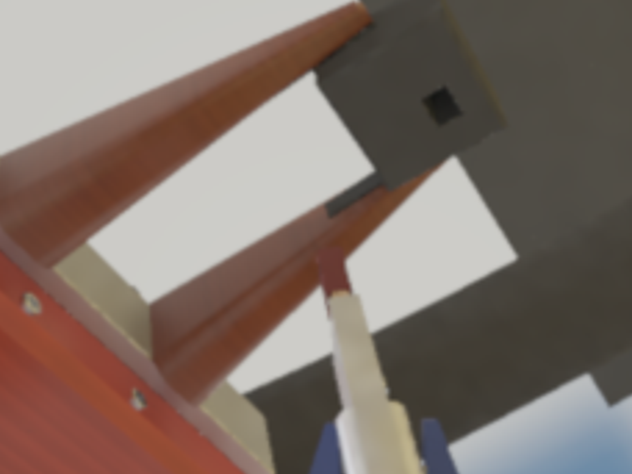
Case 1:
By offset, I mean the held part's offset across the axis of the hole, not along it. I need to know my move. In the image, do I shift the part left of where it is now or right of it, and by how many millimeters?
Right of it, 27 mm
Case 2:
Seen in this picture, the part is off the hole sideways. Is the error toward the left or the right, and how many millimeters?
Toward the left, 27 mm
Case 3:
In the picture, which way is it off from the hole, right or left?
left
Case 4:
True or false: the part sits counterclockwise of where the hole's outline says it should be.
False.
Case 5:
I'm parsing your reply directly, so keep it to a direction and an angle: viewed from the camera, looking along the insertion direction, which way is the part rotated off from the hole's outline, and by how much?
clockwise 28.6°
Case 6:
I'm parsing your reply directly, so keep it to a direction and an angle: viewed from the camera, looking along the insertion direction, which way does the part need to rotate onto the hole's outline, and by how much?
counterclockwise 28.6°
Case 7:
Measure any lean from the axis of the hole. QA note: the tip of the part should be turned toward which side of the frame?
Right
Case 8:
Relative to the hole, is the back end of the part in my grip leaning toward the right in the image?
Yes
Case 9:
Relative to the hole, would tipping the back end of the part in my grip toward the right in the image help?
No
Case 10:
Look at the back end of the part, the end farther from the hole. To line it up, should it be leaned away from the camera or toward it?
Away
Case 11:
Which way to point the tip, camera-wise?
Toward the camera.
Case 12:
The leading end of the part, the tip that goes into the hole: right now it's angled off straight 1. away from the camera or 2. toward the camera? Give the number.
1
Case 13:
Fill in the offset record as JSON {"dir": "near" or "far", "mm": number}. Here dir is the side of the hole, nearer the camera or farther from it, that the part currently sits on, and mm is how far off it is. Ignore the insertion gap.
{"dir": "far", "mm": 10}
